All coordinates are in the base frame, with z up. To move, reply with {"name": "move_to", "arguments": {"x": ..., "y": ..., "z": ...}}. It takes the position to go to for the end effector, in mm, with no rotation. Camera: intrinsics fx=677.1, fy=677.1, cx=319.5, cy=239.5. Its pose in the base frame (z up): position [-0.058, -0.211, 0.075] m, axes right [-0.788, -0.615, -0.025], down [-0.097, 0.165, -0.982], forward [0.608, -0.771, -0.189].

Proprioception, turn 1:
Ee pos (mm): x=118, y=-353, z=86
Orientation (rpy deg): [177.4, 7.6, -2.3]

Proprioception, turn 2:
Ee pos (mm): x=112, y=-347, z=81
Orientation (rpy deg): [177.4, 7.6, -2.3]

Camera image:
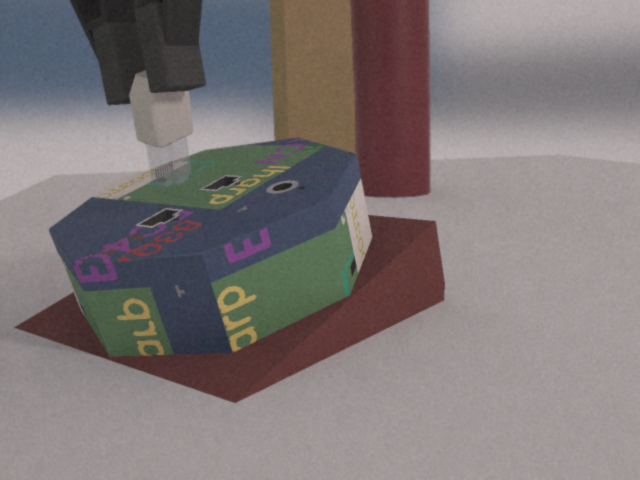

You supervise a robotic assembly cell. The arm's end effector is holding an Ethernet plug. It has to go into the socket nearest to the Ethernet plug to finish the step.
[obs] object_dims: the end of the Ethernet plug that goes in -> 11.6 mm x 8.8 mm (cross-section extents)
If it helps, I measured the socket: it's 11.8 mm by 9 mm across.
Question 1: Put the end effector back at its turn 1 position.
{"name": "move_to", "arguments": {"x": 118, "y": -353, "z": 86}}
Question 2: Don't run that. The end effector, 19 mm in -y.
{"name": "move_to", "arguments": {"x": 112, "y": -366, "z": 81}}
